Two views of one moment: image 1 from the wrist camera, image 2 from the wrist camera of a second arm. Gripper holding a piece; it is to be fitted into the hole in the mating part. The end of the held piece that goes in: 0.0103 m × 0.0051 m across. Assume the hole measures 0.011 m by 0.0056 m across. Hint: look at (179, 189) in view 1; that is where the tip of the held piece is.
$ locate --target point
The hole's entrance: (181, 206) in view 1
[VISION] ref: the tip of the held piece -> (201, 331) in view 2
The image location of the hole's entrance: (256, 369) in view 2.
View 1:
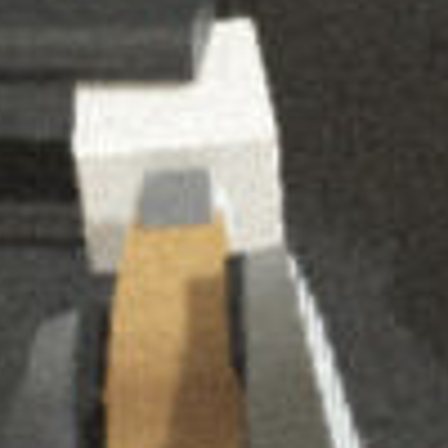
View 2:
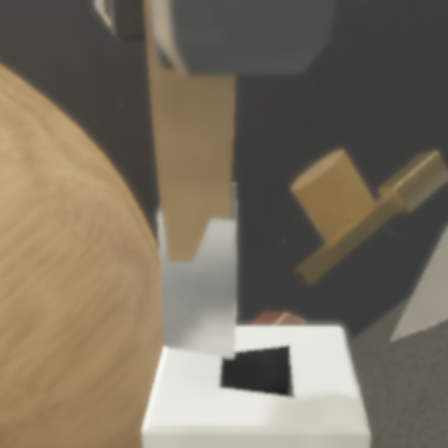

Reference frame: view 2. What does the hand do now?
Swing the piece's tail end 3° away from the camera, pivoting on its tip. Move the piece 0.4 cm right. Then guide it straight in.
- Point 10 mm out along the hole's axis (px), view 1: (186, 262)
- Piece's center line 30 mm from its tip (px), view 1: (179, 394)
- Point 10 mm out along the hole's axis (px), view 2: (256, 238)
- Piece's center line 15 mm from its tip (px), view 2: (197, 115)
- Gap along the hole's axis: 0.3 cm
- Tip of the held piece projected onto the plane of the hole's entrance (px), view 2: (203, 369)
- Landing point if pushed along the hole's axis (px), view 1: (177, 173)
